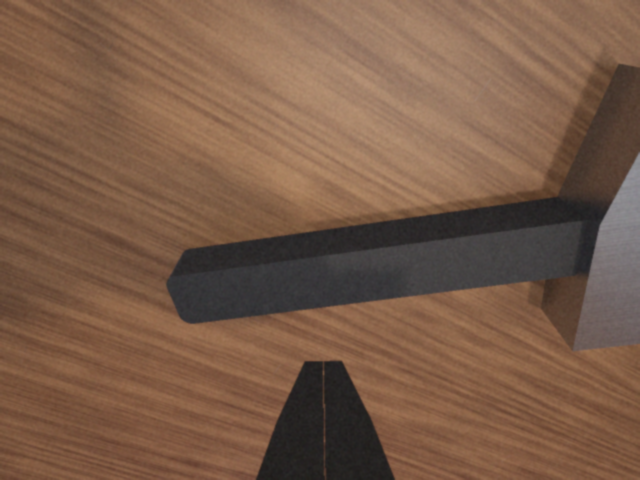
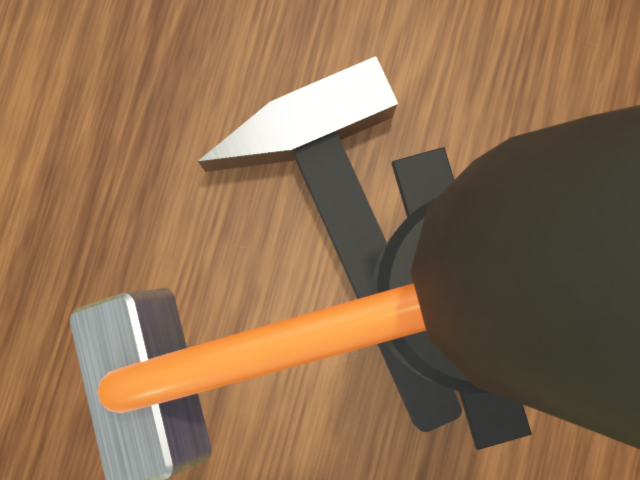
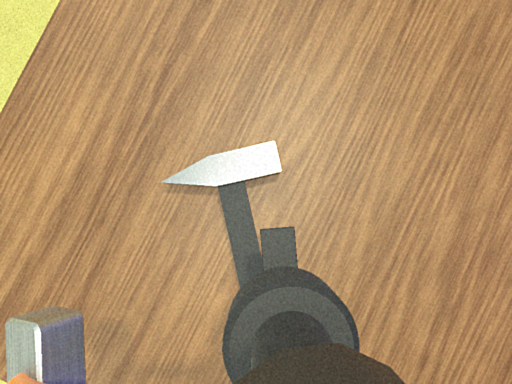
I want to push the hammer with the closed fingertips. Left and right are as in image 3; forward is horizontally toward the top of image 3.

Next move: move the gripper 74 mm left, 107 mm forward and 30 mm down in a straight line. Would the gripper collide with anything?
Yes
